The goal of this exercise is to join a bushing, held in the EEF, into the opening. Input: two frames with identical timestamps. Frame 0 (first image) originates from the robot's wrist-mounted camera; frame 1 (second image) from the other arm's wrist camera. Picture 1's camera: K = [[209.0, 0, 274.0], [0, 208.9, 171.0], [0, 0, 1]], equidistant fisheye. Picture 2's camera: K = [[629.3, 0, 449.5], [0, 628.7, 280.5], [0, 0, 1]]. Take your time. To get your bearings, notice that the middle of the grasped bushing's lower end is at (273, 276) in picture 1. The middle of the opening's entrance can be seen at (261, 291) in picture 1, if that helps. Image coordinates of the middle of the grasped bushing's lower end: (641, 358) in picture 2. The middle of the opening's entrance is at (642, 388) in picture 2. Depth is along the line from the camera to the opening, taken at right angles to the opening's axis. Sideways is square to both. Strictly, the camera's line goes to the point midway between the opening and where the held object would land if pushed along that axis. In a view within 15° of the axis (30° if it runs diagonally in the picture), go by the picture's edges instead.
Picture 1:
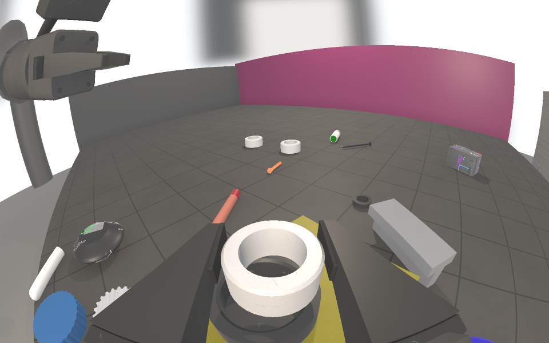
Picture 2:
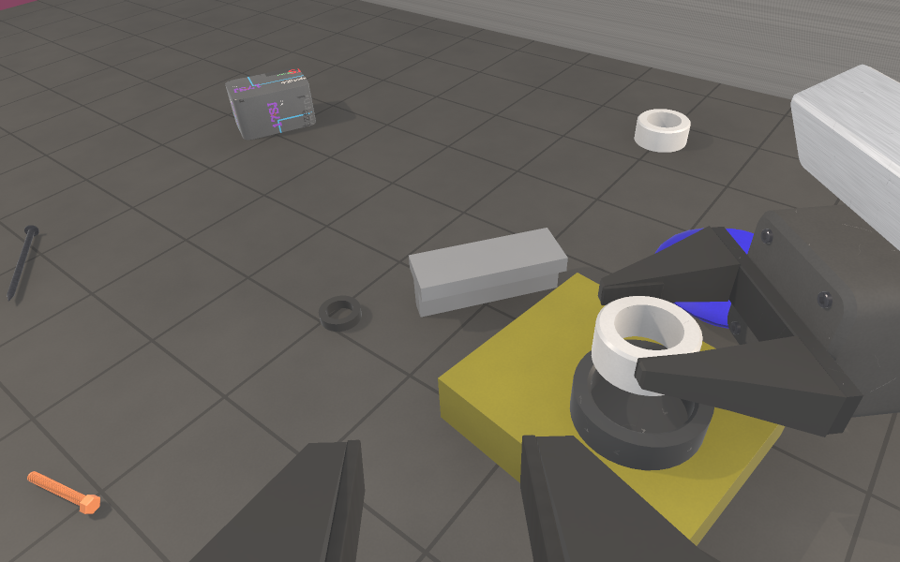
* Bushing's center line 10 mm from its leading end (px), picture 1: (272, 259)
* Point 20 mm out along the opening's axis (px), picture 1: (255, 259)
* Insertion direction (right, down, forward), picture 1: [0.06, 0.91, 0.40]
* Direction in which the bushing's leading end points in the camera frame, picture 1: [0.01, 0.91, 0.42]
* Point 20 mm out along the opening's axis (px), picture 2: (652, 349)
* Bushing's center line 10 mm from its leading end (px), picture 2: (646, 337)
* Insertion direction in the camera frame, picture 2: [0.04, 0.76, 0.65]
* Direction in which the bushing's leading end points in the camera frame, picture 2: [0.02, 0.79, 0.61]
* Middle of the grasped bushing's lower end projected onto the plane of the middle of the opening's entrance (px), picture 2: (637, 377)
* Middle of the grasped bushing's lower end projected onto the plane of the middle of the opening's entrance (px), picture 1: (274, 290)

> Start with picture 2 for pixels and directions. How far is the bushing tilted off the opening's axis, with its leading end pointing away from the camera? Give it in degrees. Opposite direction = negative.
-3

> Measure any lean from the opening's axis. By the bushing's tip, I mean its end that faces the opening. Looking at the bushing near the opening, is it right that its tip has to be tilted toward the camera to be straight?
No

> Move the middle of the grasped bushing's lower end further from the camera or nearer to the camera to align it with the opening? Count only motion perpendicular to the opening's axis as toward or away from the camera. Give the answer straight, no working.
Nearer

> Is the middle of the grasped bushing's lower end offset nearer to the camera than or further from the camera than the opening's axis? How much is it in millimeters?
Further, 4.8 mm

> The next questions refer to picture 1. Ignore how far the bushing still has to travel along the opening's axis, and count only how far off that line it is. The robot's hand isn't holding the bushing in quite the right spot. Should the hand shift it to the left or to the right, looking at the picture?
It should shift it to the left.

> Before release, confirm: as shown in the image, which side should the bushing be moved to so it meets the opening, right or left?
Left

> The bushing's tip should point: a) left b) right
b
